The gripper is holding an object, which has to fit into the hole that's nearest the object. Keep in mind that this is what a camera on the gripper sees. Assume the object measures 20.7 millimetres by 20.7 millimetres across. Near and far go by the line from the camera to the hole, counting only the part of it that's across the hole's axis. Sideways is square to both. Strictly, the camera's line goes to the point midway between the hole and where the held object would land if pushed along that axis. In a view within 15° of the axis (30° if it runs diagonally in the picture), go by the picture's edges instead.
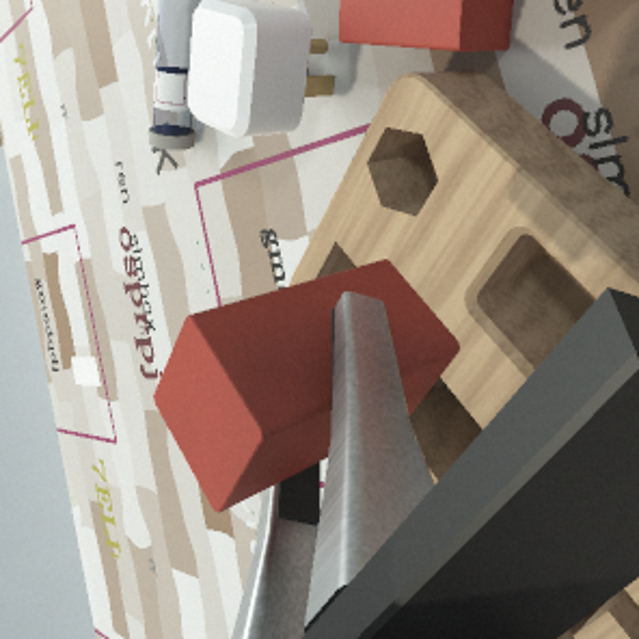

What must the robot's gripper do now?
Shift the object 4 mm toward the bottom of the picture and 2 mm away from the viewer. Then slide it straight in.
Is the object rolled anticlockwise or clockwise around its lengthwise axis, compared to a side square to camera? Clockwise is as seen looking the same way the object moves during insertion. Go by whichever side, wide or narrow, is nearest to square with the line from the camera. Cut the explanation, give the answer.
Anticlockwise
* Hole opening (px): [529, 306]
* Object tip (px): [396, 337]
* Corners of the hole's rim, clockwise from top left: [519, 230], [602, 312], [539, 382], [467, 302]
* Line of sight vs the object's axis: 46°
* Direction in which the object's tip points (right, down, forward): [0.74, -0.12, 0.66]
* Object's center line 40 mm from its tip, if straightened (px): [205, 413]
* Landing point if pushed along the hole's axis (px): [528, 285]
